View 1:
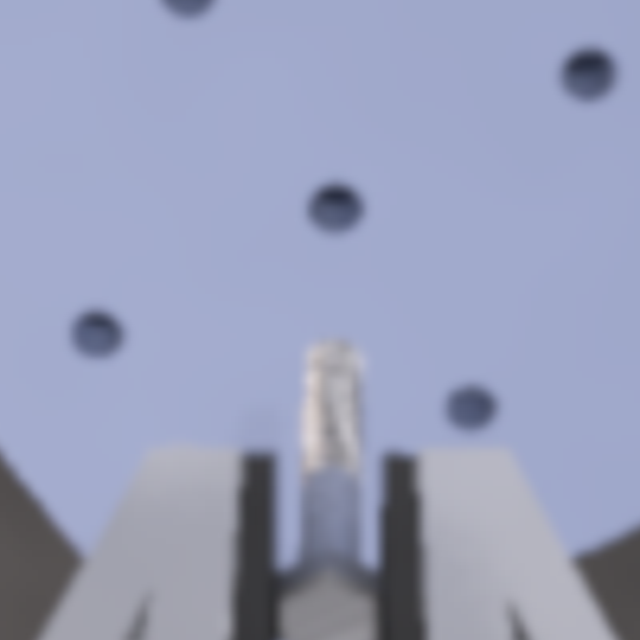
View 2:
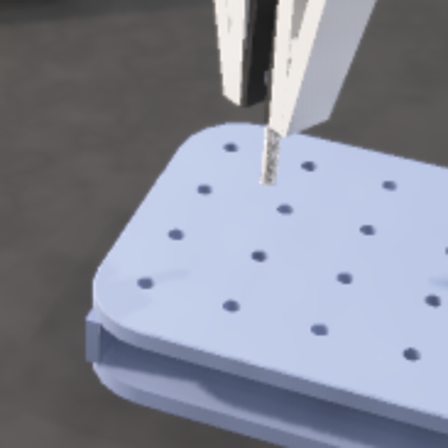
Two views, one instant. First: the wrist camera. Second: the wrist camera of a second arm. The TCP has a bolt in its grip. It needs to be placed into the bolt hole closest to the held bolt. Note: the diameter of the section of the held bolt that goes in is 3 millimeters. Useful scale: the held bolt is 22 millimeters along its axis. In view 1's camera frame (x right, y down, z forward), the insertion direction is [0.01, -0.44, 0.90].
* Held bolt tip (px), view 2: [268, 182]
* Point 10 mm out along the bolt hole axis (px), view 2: [264, 213]
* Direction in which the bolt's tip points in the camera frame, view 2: [0.00, 0.67, 0.74]

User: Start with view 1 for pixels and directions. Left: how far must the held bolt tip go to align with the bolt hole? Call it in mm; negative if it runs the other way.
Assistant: 0.0
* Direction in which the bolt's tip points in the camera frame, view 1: [0.02, -0.44, 0.90]
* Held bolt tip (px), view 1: [334, 359]
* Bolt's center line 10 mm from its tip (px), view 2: [273, 135]
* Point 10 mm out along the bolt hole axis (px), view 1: [335, 291]
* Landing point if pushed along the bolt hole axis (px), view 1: [335, 210]
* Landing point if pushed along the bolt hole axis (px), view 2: [259, 256]
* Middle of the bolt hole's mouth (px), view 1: [335, 208]
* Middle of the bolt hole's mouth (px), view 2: [259, 256]
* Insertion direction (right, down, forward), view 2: [-0.01, 0.66, 0.75]
